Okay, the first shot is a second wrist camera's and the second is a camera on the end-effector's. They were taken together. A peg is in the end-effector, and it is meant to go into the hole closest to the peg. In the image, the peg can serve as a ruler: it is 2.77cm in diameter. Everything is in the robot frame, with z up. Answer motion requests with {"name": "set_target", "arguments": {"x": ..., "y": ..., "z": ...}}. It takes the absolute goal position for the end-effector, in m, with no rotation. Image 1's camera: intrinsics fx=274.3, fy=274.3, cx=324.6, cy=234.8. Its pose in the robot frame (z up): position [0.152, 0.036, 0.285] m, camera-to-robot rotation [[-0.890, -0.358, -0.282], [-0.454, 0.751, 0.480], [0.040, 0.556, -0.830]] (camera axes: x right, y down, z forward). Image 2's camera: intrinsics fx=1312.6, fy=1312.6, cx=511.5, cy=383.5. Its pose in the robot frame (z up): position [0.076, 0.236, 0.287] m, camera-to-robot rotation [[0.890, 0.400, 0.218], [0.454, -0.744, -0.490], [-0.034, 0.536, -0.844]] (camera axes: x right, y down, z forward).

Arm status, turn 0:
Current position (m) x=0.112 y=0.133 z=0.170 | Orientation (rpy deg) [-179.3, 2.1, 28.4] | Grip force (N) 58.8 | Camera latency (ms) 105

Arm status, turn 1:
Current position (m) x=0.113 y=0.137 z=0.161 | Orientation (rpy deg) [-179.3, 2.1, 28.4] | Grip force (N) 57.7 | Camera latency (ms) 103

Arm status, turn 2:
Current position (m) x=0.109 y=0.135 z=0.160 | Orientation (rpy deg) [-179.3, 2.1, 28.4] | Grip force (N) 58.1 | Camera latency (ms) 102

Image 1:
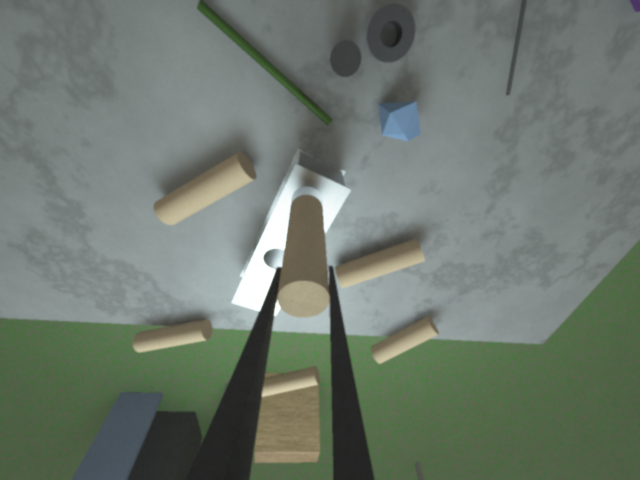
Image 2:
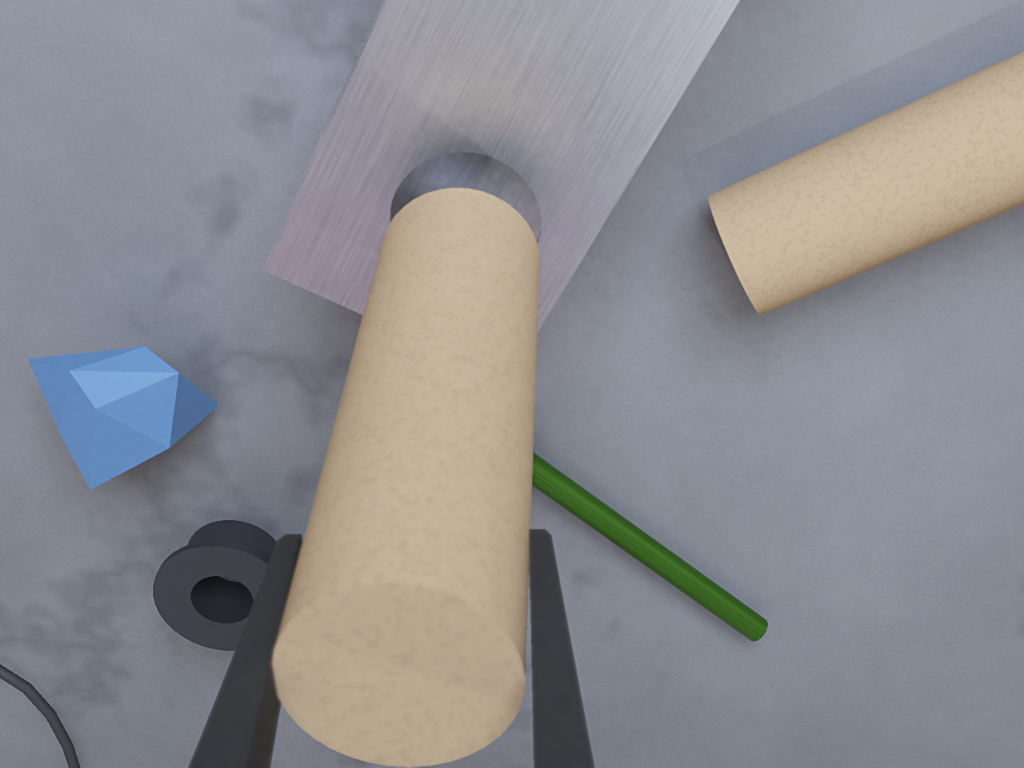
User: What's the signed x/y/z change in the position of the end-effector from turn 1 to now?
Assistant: x=-0.004 y=-0.002 z=-0.001

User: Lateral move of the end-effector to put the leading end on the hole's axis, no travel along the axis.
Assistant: {"name": "set_target", "arguments": {"x": 0.109, "y": 0.135, "z": 0.160}}
